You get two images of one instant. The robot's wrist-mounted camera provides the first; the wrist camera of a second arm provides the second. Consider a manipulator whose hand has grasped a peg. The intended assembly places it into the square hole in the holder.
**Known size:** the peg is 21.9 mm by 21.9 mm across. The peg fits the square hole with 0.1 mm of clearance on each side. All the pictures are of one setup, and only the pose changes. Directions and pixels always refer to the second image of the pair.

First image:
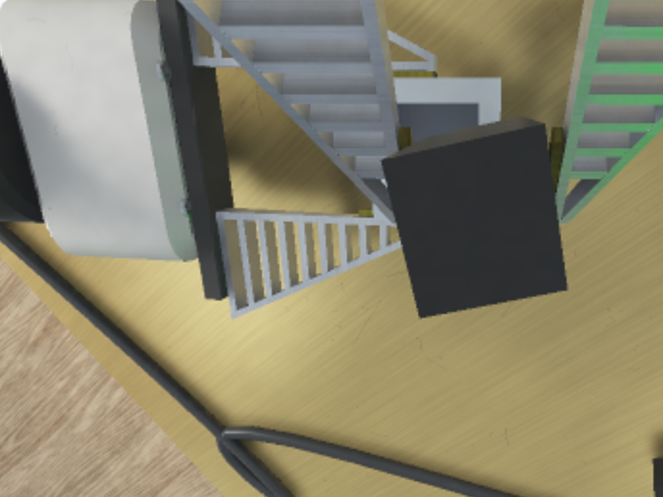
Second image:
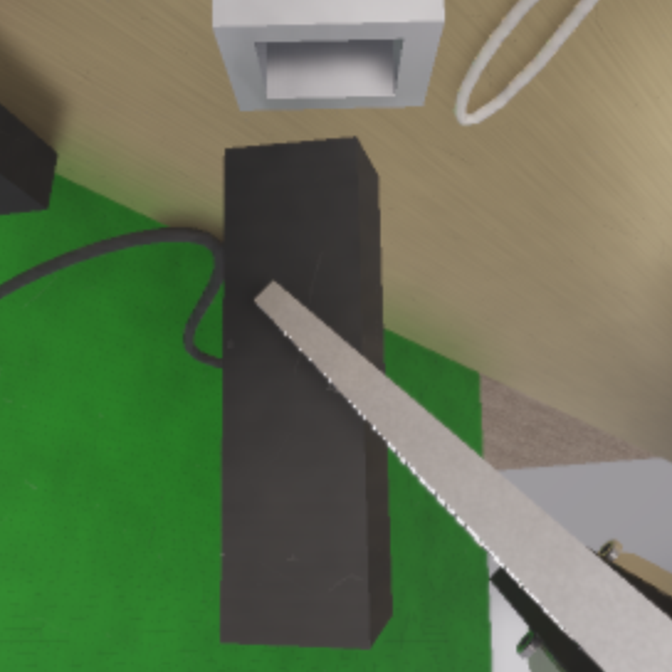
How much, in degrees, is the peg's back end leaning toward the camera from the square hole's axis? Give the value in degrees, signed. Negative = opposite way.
0
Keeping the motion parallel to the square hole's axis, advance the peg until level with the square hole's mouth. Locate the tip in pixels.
(305, 100)

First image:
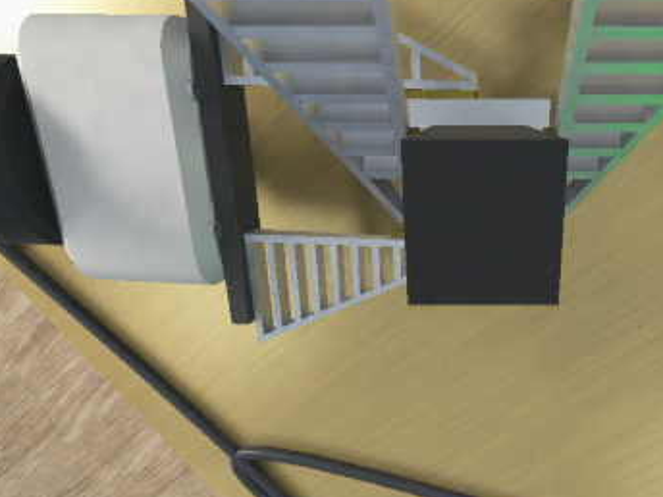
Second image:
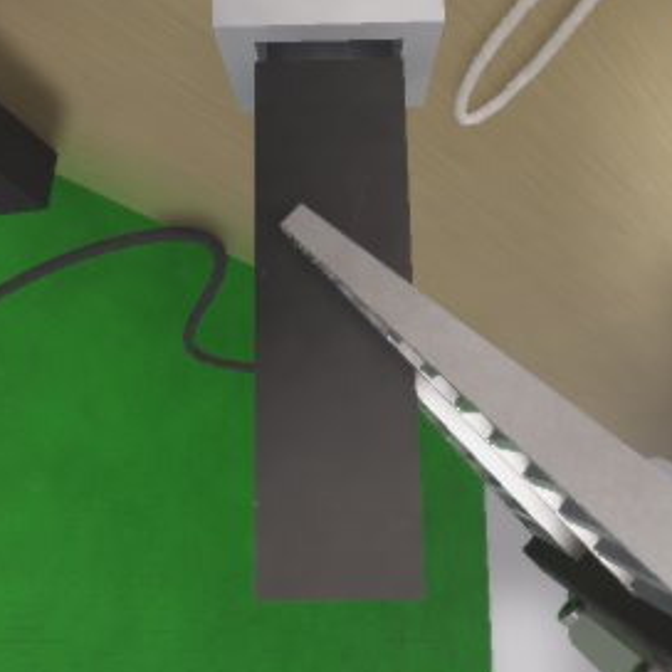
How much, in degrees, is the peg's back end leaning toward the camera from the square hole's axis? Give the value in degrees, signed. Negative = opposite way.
0
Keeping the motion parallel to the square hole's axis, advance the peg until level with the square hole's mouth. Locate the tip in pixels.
(329, 71)

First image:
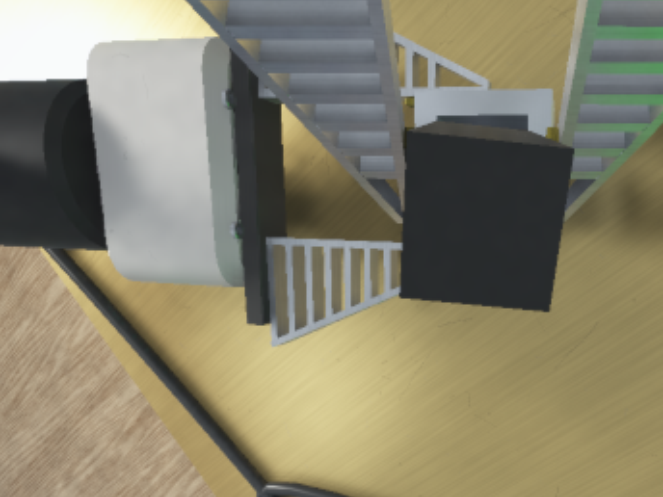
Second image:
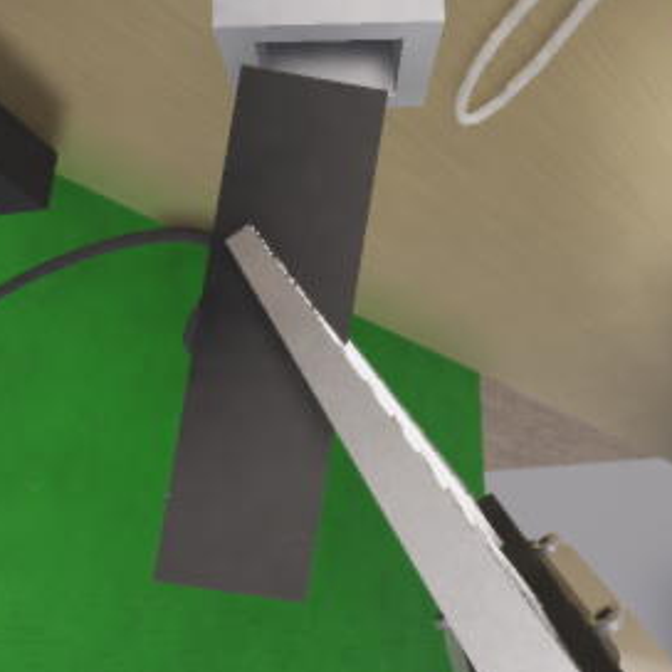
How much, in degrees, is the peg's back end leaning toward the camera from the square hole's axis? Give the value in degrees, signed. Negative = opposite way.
-8
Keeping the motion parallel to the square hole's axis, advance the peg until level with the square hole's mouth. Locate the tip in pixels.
(311, 71)

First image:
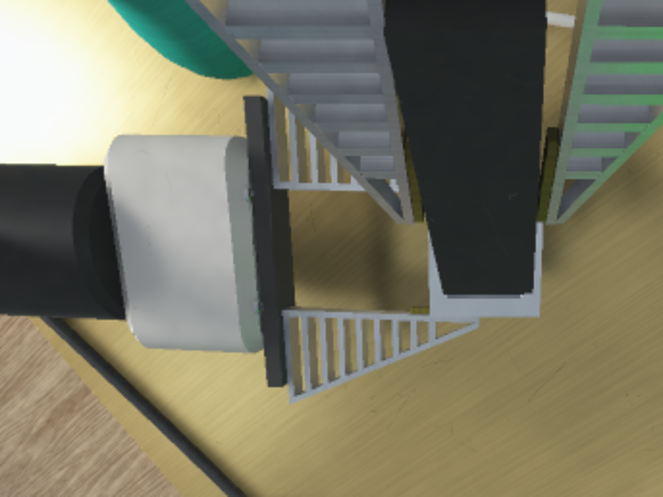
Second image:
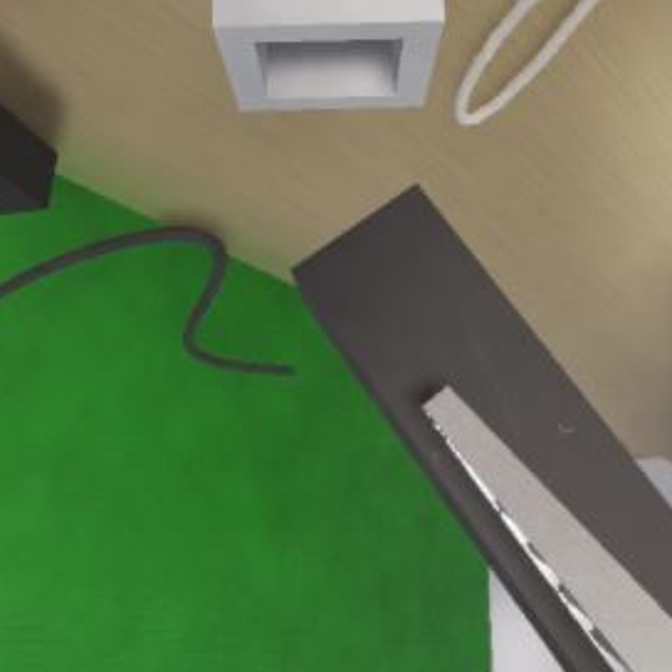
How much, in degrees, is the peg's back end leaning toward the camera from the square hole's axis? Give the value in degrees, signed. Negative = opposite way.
4
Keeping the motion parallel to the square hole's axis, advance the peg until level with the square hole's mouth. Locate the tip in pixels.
(350, 71)

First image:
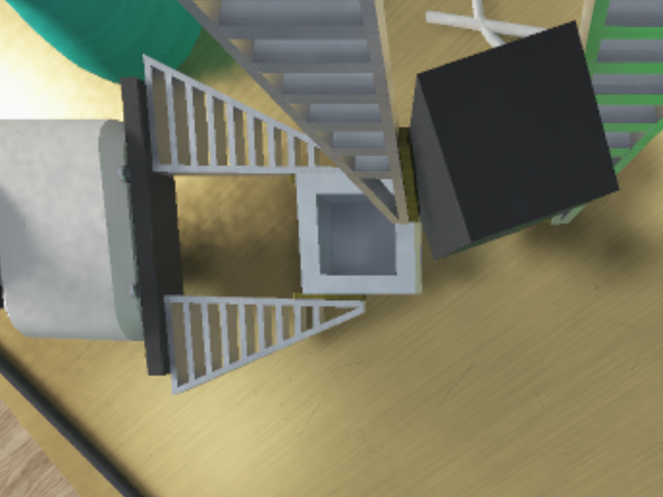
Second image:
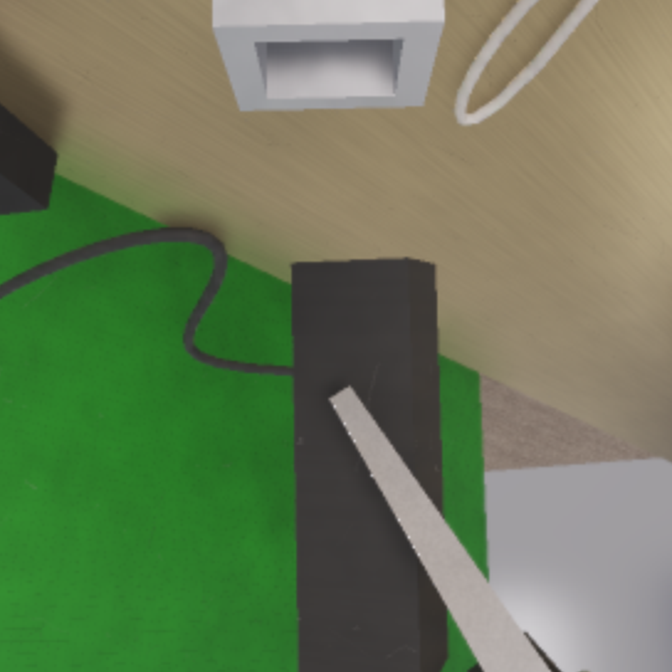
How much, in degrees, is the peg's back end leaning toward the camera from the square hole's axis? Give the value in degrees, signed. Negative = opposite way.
-7
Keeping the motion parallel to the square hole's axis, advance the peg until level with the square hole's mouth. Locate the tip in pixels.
(362, 133)
